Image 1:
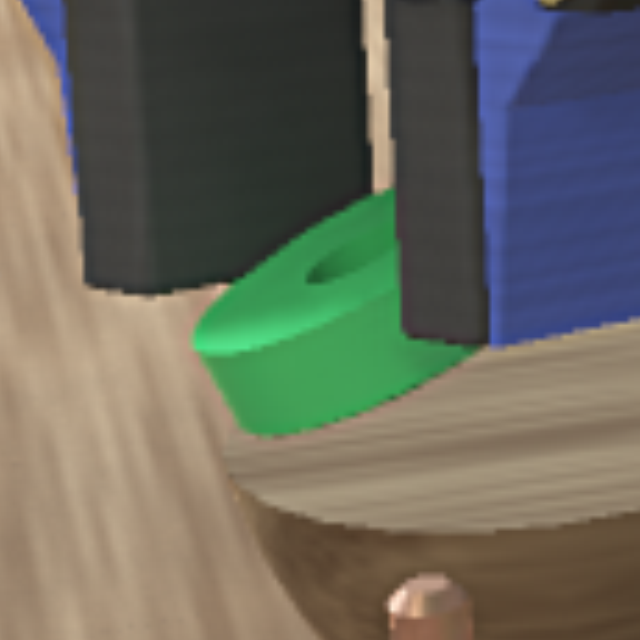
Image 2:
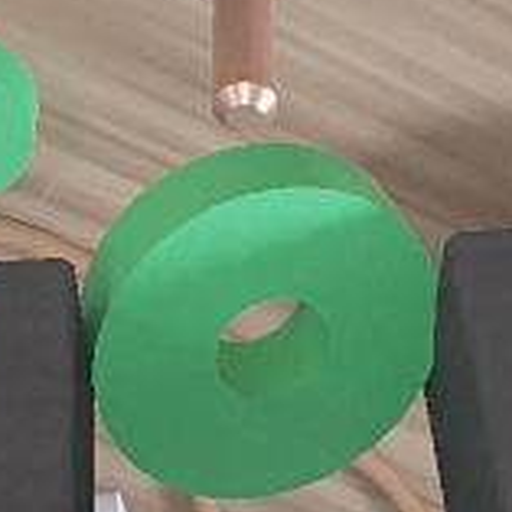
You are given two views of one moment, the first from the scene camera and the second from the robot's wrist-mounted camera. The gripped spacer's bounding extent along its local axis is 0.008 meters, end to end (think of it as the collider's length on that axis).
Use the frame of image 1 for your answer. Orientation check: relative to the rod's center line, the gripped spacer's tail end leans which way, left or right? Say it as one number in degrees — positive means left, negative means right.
21
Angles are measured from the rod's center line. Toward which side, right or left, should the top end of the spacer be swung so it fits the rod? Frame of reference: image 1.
right
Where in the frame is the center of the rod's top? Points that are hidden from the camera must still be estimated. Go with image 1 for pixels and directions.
[425, 584]
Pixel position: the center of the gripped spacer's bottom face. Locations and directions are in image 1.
[405, 336]
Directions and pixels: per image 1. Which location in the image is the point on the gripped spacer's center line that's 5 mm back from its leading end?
[377, 284]
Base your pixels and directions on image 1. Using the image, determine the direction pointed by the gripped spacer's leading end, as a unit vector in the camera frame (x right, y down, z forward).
[0.44, 0.80, 0.40]
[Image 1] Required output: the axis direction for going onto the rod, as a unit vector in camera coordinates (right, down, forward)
[0.09, 0.89, 0.44]
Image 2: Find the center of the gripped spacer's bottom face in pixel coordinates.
[248, 294]
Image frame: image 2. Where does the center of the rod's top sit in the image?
[245, 117]
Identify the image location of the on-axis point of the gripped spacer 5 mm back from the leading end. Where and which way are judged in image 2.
[263, 327]
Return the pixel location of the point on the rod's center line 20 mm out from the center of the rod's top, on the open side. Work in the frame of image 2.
[247, 270]
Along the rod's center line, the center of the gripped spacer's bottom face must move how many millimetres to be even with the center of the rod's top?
21.6 mm
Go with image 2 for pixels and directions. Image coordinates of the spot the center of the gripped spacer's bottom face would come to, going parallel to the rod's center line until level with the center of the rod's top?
[245, 127]
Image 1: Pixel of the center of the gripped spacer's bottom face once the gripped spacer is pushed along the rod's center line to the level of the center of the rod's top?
[438, 579]
